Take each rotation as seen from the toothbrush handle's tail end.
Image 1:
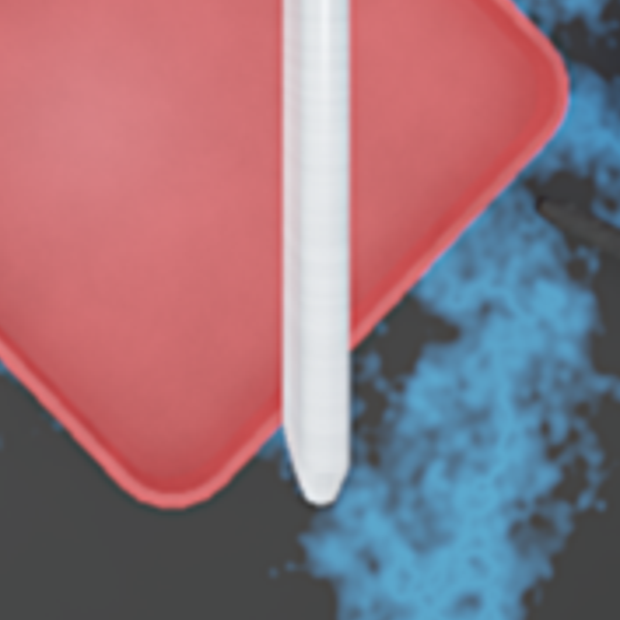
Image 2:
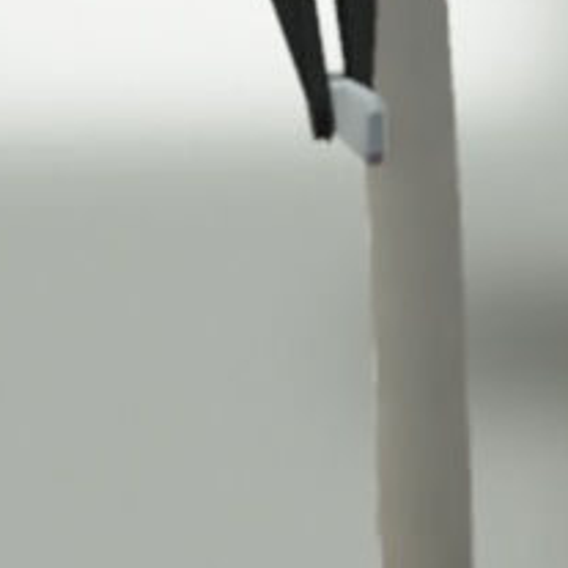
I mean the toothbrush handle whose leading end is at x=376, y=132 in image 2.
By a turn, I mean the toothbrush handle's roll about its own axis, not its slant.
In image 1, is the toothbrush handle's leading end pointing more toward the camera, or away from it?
away
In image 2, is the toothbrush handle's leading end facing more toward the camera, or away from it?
toward
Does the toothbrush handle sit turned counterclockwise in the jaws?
yes
